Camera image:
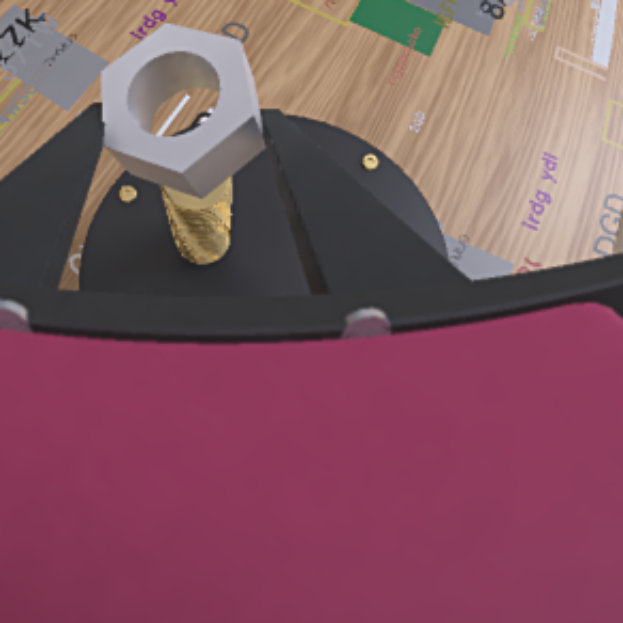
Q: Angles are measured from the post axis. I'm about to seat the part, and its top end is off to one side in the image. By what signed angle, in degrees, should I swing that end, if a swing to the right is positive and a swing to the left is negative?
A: 12°
